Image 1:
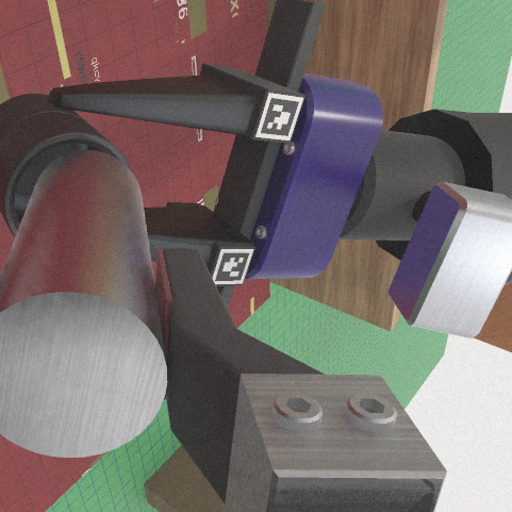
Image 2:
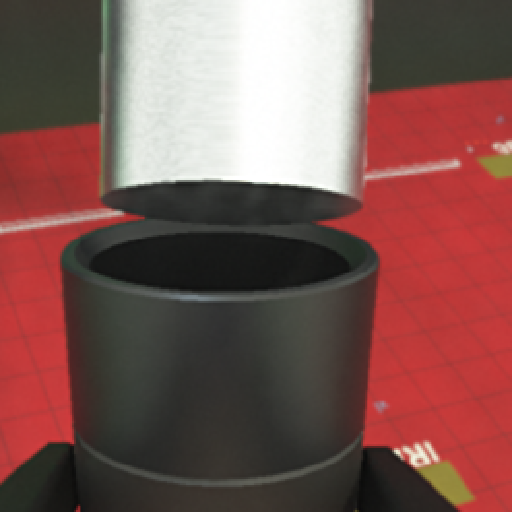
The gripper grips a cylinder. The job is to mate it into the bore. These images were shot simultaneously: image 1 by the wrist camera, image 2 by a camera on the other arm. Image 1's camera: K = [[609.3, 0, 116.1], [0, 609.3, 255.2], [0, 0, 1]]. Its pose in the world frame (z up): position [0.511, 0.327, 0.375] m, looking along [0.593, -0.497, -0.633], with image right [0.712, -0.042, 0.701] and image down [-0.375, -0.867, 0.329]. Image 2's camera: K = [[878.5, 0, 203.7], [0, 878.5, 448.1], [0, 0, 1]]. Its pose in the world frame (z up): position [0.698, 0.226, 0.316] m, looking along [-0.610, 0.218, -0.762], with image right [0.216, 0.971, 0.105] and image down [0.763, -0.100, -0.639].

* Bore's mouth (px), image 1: [71, 199]
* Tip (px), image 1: [87, 203]
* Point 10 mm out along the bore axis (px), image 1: [82, 213]
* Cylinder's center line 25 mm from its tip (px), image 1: [84, 236]
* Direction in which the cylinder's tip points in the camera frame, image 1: [-0.01, -0.40, 0.92]
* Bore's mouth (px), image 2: [219, 248]
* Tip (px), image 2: [231, 206]
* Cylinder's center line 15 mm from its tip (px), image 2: [235, 75]
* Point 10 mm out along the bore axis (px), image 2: [220, 165]
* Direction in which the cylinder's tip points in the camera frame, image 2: [-0.03, 0.99, 0.10]
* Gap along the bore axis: 5.8 mm
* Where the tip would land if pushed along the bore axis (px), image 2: [230, 254]
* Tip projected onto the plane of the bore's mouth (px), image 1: [81, 195]
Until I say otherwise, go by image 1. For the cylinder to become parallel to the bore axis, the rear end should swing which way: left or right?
Right
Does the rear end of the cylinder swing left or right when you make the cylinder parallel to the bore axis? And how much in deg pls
20.6° right
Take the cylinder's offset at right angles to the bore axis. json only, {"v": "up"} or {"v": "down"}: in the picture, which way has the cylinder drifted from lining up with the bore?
{"v": "up"}
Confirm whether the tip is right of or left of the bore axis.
Right
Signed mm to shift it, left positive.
3.0 mm
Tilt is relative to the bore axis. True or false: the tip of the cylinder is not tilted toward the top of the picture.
True
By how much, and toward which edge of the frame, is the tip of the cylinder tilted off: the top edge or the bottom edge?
5.6° toward the bottom edge
